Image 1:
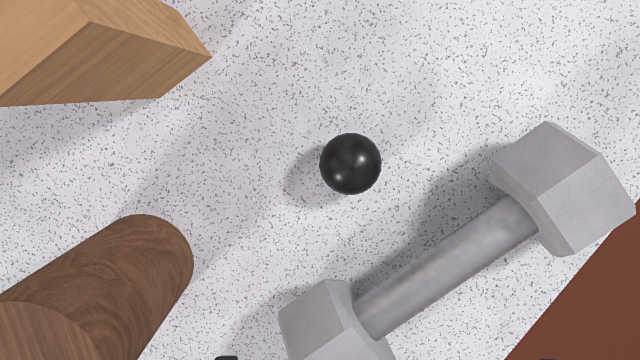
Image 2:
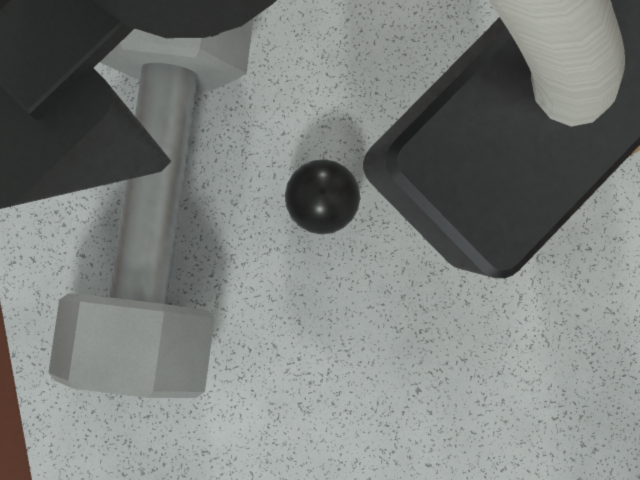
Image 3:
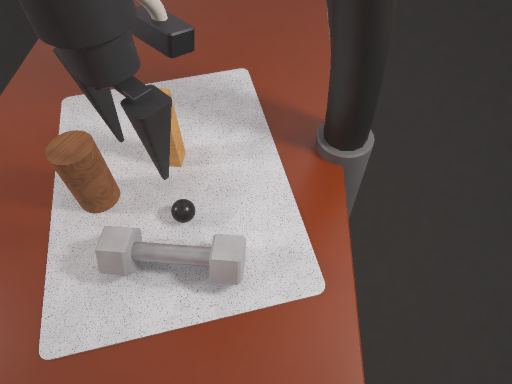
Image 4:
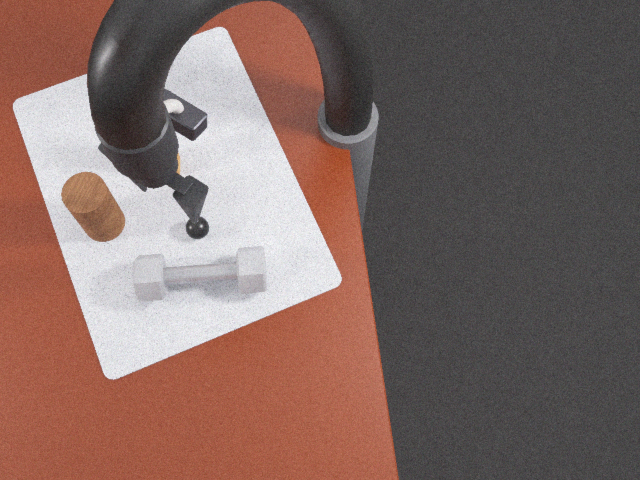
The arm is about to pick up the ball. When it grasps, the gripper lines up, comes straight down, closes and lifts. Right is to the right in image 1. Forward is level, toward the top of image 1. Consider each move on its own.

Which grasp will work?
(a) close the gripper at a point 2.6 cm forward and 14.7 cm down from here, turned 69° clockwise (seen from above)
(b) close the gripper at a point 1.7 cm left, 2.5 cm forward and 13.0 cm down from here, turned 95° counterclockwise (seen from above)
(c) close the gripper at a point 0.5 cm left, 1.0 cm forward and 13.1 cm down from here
(a)

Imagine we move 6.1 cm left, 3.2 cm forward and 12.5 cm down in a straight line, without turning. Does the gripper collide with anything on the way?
Yes

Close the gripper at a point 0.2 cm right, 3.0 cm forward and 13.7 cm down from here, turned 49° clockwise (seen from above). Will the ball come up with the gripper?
Yes
